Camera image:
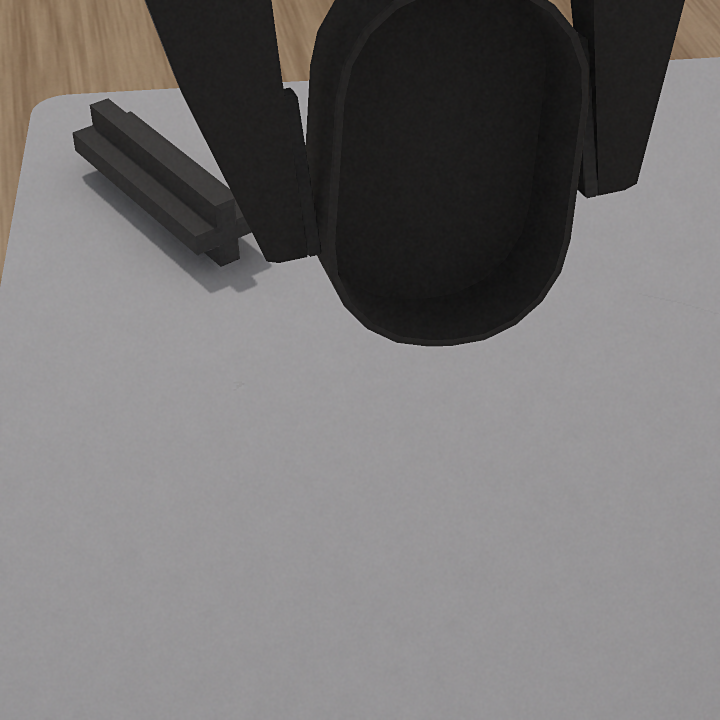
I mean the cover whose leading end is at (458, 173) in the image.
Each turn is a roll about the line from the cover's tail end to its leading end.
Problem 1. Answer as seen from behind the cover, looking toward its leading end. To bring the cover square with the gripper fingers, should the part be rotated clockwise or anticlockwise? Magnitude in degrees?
12° clockwise
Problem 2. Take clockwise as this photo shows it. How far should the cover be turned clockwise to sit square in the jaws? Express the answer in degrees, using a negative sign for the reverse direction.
-12
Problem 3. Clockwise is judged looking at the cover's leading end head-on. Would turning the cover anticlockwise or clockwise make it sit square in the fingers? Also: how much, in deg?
12° anticlockwise
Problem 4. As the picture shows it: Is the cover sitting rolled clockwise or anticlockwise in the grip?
clockwise
